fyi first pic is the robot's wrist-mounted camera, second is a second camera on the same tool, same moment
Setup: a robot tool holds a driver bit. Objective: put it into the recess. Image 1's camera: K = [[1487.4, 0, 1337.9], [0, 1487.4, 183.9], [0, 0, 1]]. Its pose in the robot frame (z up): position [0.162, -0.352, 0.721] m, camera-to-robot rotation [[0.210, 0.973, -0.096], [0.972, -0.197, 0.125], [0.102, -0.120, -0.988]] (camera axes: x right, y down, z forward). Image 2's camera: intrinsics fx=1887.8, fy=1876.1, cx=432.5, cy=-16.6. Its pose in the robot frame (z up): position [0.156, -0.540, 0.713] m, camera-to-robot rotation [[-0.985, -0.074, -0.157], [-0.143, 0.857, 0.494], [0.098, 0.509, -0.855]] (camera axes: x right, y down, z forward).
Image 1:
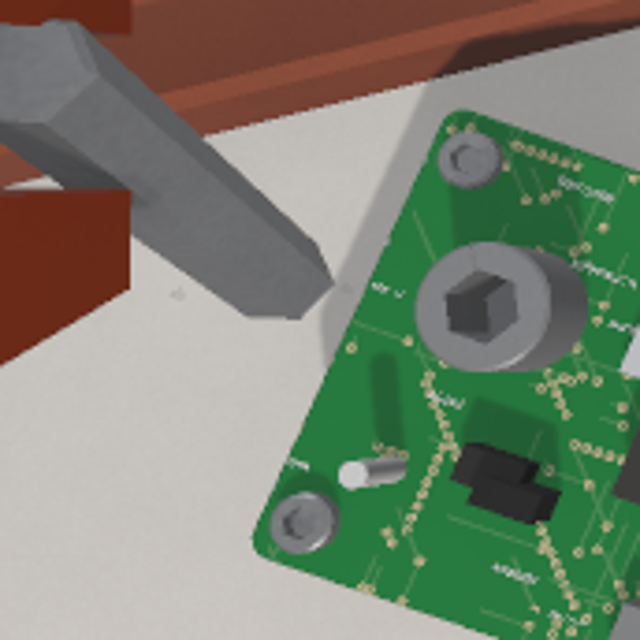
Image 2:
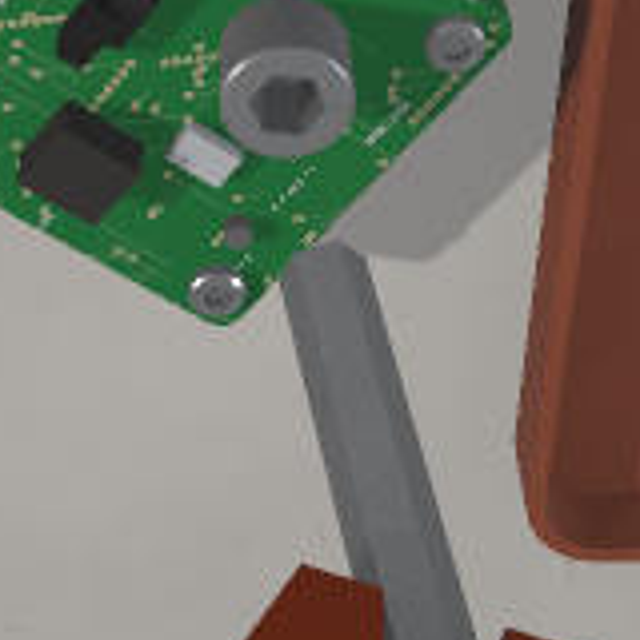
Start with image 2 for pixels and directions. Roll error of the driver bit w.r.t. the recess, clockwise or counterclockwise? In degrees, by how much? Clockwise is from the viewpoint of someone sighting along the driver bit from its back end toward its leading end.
18.6 degrees counterclockwise
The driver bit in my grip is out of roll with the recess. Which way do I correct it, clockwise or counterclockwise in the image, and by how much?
Clockwise, by 18.6°.
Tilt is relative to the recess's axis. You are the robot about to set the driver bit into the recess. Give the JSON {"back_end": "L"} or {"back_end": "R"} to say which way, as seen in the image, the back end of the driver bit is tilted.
{"back_end": "R"}
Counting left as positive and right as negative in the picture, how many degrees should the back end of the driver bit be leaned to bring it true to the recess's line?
8.9°
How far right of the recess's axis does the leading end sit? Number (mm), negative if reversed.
2.3
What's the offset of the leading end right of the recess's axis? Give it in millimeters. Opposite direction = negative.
2.3
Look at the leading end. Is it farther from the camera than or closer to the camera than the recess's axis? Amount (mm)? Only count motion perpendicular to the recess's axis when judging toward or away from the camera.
2.9 mm closer
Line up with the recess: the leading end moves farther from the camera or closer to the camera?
farther
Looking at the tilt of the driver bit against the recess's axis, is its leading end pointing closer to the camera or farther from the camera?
closer
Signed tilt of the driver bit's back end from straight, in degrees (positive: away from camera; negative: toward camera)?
+15.0°
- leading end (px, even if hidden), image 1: (284, 281)
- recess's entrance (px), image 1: (481, 306)
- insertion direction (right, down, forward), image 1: [-0.10, 0.12, 0.99]
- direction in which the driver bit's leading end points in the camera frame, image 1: [-0.28, 0.35, 0.90]
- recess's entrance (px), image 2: (287, 105)
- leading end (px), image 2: (321, 265)
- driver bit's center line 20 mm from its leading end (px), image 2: (371, 452)
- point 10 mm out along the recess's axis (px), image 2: (290, 160)
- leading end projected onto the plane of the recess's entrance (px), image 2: (307, 81)
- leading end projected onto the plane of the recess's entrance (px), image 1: (449, 297)
